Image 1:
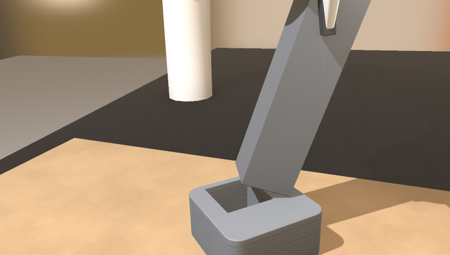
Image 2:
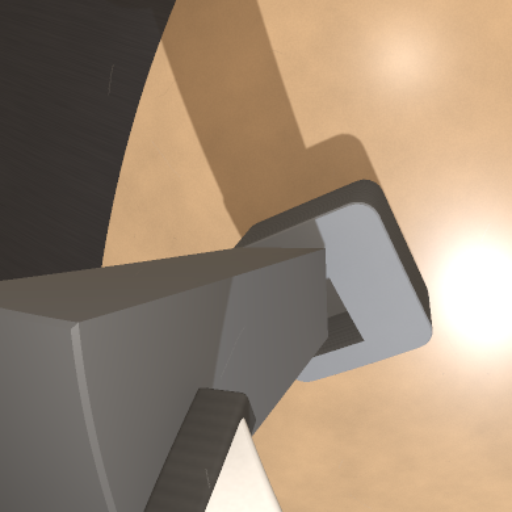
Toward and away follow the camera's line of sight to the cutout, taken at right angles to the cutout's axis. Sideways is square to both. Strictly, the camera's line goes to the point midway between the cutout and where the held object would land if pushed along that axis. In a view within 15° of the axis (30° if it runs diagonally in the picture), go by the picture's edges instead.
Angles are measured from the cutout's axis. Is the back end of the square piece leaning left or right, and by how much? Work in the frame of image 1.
Right, 19°

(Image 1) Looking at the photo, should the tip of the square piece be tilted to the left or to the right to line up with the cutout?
To the right.

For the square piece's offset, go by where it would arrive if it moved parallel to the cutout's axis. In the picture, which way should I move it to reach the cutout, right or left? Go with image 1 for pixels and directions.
left

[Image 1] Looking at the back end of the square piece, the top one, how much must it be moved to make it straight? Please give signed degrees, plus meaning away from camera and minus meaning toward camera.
-5°

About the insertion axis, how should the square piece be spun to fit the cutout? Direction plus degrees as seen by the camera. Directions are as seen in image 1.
CCW 22°

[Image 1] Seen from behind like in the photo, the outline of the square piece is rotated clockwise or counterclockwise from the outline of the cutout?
clockwise

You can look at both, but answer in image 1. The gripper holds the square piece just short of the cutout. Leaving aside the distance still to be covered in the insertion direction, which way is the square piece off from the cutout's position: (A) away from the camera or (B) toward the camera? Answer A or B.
A

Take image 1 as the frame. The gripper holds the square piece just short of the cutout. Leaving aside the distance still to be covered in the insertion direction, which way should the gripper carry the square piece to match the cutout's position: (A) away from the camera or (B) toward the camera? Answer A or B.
B
